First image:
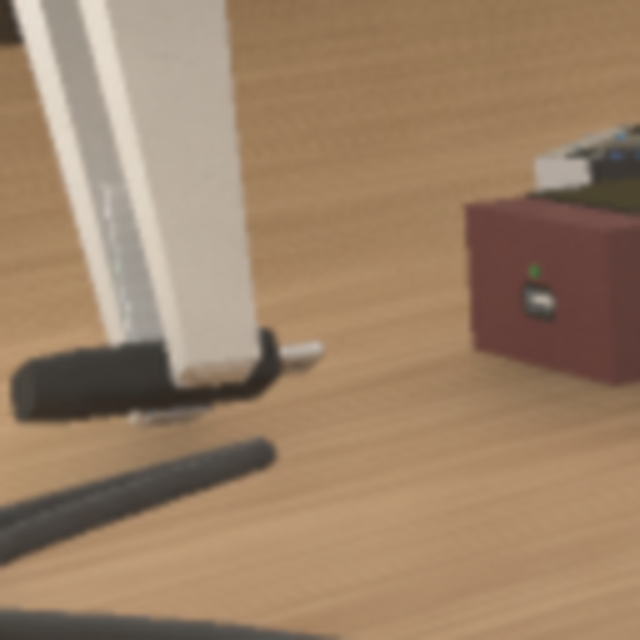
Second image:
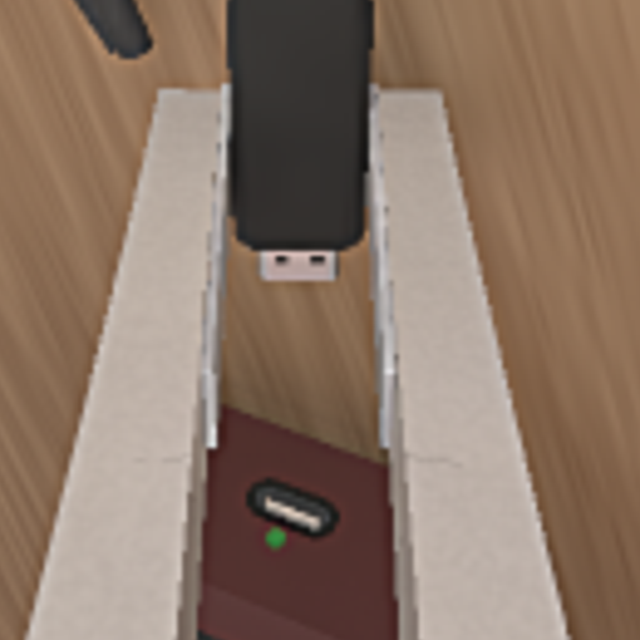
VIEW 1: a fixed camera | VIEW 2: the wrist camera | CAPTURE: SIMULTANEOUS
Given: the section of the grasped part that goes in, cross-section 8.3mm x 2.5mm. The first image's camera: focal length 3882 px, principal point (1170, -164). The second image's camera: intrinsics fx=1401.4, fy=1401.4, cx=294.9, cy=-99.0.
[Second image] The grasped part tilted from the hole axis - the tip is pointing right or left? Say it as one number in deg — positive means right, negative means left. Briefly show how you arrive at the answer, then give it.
Tip at (299, 273)
30 mm back along its center line: (299, 45)
If it were straight, that would be at (295, 38)
The difference has a component of 4.0 px right
At about 10.89 px/mm, that's 4.0 / 10.89 = 0.4 mm
Its tail end leans asin(0.4 / 30) = 1° that way, so its tip points left
Answer: -1
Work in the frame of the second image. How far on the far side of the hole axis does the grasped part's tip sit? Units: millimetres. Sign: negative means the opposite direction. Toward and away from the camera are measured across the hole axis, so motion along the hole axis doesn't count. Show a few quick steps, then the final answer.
The second image: tip at (299, 273), hole at (292, 507)
The first image: tip at (314, 357), hole at (538, 301)
Let g be the gap along the axis, d the offset away from the second image's camera, and s the offset to the right in the second image
s ≈ 1.2 mm
In the second image it looks 22.2 mm out along the axis: 0.58 g + 0.81 d = 22.2
In the first image it looks 30.9 mm out along the axis: 0.91 g - 0.12 d + 0.41 s = 30.9
Solving: g = 33.8 mm, d = 3.2 mm
Answer: 3.2
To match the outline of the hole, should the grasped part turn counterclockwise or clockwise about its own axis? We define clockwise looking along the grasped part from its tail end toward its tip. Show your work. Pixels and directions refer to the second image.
Across its tip, its midline runs from (259, 272) to (338, 273)
Matched to the hole, that would run from (263, 260) to (335, 285)
So it's rolled about 24° counterclockwise
Answer: clockwise
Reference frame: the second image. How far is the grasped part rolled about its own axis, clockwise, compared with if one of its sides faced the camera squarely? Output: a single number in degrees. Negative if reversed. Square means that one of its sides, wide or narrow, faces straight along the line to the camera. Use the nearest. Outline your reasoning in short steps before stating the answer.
Across its tip, its midline runs from (259, 272) to (338, 273)
Square to the camera, that would run from (259, 272) to (338, 273)
So it's rolled about 0°
Answer: 0
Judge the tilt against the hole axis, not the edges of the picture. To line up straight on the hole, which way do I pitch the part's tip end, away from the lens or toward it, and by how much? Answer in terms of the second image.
Toward the lens, 2°
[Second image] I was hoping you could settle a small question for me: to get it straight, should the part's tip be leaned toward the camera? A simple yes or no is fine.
Yes
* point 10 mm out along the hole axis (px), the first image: (473, 311)
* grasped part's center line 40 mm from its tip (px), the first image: (23, 391)
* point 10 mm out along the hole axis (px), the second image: (291, 450)
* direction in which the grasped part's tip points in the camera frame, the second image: [0.00, 0.84, 0.54]
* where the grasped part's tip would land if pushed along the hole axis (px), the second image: (302, 485)
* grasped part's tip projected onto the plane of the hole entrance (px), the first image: (540, 323)
